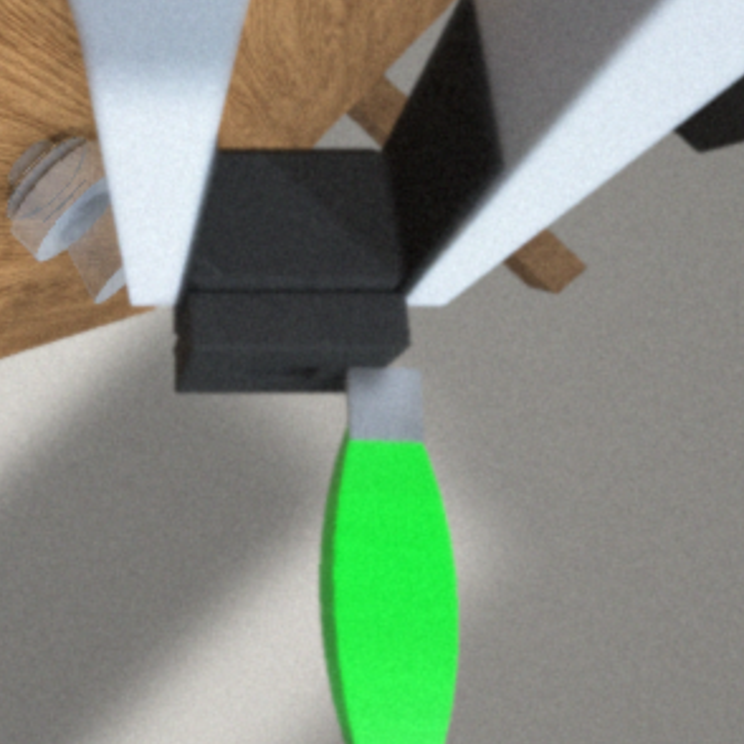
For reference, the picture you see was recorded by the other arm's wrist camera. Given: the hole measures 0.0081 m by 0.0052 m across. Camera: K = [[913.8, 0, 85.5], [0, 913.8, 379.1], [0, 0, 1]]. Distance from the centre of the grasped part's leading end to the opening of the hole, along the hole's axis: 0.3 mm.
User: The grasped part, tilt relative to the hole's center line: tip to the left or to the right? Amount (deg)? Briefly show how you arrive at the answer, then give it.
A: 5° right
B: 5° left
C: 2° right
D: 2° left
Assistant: Tip at (377, 373)
30 mm back along its center line: (388, 653)
If it were straight, that would be at (401, 654)
The difference has a component of 13.1 px to the left
At about 10.18 px/mm, that's 13.1 / 10.18 = 1.3 mm
Its rear end leans asin(1.3 / 30) = 2° that way, so its tip points to the right
Answer: C
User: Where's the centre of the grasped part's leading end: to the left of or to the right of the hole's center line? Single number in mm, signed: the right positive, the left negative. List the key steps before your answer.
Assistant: Tip at (377, 373), hole at (282, 374)
Gap along the axis ≈ 0.3 mm
Pushed straight in, it lands at (377, 370)
Its miss has a component of 95.0 px to the right
Scale that way ≈ 9.22 px/mm
Offset = 95.0 / 9.22 = 10.3 mm
Answer: 10.3
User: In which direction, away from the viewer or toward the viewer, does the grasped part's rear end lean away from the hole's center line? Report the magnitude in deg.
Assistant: 0°
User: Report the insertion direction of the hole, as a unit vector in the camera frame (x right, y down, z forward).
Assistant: [0.00, -0.97, 0.26]
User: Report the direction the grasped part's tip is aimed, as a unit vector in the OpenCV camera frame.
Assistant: [0.04, -0.97, 0.24]
